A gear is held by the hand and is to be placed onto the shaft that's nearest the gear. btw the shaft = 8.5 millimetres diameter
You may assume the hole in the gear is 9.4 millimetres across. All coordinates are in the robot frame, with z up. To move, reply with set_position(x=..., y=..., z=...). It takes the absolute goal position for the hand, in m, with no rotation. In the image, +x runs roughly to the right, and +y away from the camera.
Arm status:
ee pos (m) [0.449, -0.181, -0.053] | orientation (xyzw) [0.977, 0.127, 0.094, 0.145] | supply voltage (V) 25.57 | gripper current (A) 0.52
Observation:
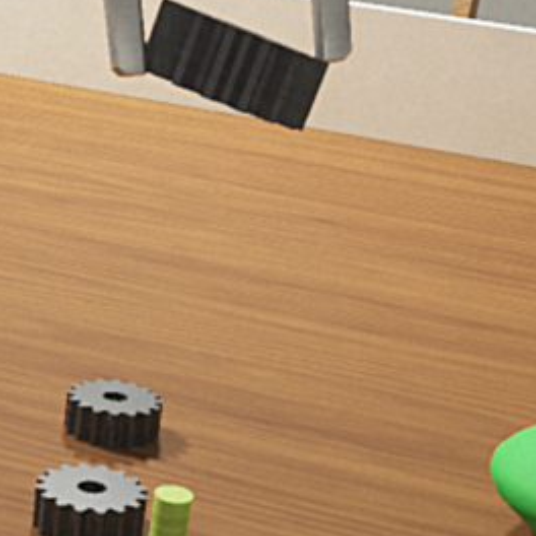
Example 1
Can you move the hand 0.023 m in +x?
set_position(x=0.472, y=-0.181, z=-0.053)
